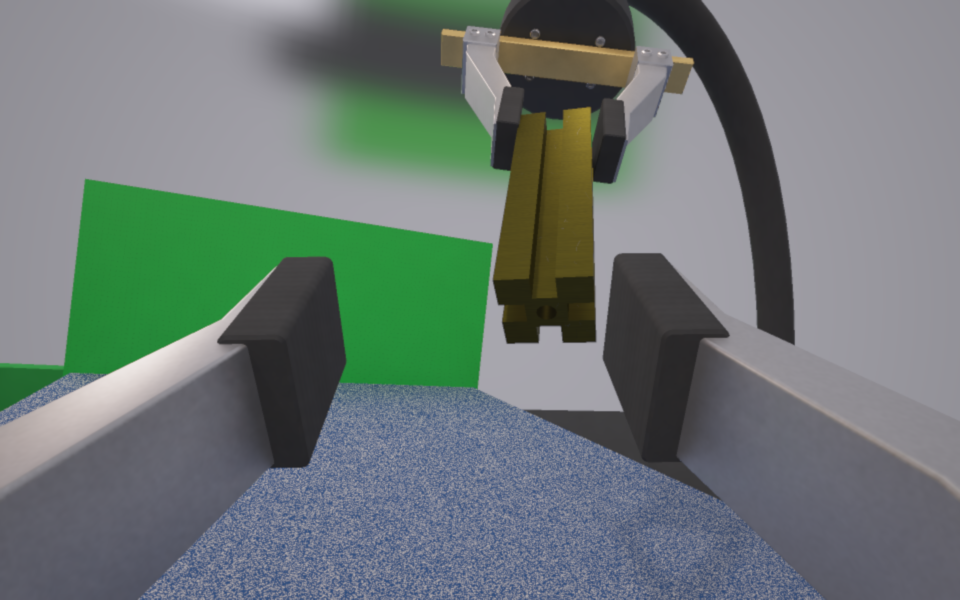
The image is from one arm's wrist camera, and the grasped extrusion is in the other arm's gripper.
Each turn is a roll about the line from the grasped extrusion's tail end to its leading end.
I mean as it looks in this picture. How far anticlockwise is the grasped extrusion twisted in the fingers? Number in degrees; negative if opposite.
14

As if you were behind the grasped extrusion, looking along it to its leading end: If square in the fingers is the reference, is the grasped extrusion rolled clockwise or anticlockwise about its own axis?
clockwise

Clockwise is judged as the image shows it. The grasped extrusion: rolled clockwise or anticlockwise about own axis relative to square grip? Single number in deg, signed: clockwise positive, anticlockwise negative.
-14

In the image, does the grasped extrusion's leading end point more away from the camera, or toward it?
toward
